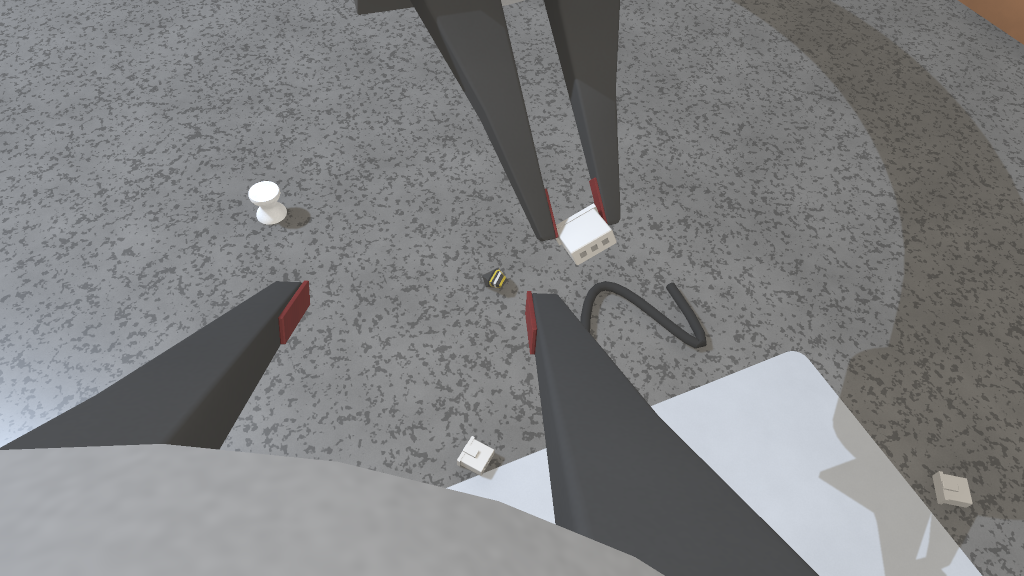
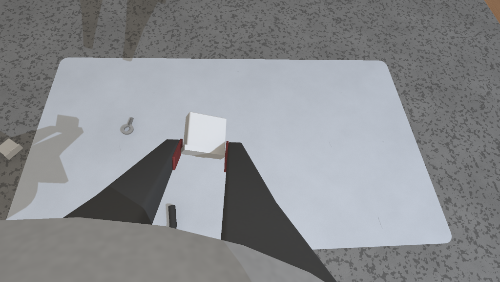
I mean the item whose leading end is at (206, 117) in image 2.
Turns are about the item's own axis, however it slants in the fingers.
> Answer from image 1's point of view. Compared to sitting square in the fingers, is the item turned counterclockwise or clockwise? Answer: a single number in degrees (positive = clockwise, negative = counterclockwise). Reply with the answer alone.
-21
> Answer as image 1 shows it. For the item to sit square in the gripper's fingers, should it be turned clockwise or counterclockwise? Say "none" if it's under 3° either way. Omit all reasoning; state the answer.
Clockwise
